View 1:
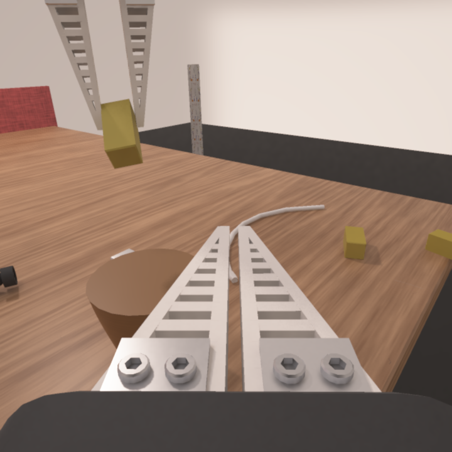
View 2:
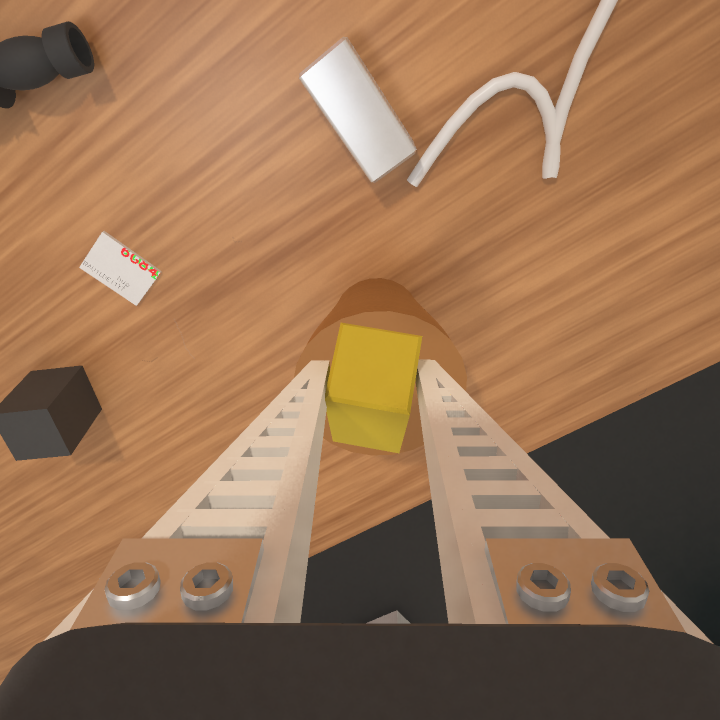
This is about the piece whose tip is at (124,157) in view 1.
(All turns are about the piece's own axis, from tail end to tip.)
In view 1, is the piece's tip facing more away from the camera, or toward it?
toward
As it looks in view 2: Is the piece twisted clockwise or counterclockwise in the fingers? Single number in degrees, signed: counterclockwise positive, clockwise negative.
-10
